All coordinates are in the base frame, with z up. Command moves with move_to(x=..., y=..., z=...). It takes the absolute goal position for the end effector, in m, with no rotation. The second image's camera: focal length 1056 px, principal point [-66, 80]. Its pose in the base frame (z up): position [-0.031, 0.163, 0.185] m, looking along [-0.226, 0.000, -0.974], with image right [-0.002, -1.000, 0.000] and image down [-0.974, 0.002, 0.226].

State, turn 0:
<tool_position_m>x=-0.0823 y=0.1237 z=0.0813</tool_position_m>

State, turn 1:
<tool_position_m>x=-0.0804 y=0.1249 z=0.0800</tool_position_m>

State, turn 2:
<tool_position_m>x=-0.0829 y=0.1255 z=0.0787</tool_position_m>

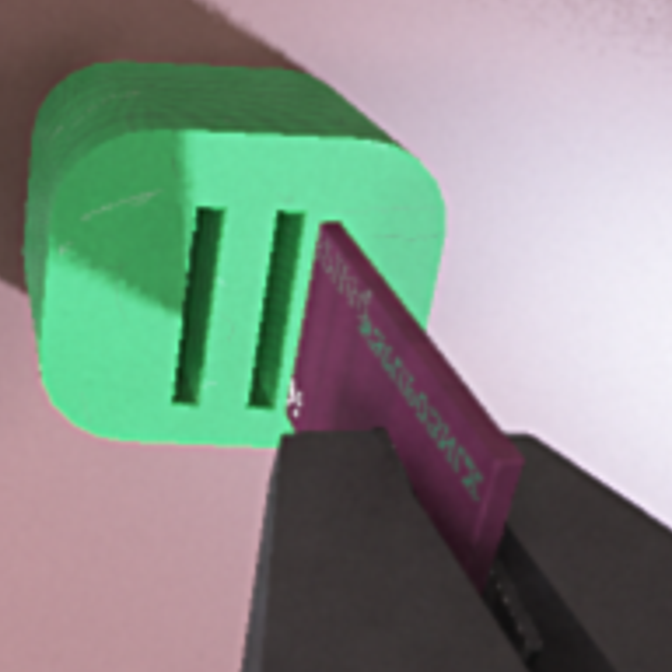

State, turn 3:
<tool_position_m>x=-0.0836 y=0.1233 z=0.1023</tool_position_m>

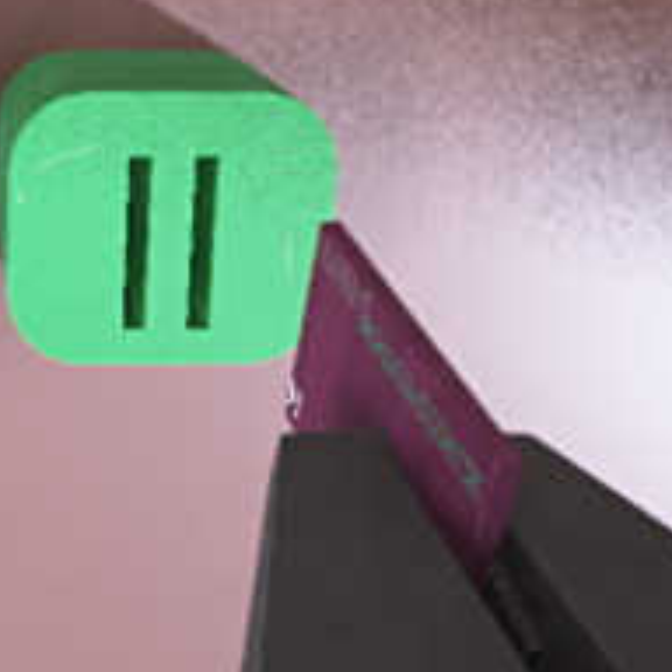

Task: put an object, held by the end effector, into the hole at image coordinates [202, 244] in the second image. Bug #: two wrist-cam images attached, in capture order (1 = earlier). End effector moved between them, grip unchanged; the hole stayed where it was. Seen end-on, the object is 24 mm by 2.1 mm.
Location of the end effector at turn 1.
x=-0.0804 y=0.1249 z=0.0800
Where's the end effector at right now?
x=-0.0836 y=0.1233 z=0.1023
